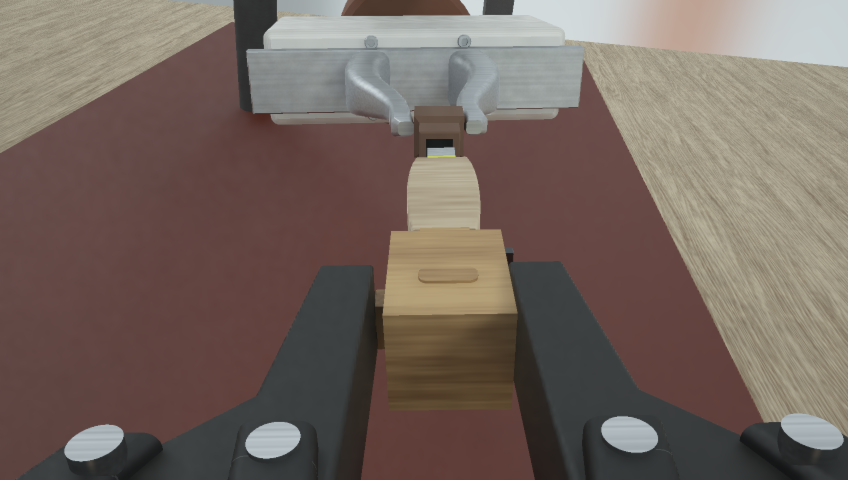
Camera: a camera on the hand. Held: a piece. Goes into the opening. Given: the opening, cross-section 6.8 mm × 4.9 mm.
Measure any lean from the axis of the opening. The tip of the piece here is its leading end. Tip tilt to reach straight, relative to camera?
5° away from the camera.
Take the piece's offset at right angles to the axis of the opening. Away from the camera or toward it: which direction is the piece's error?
Toward the camera.
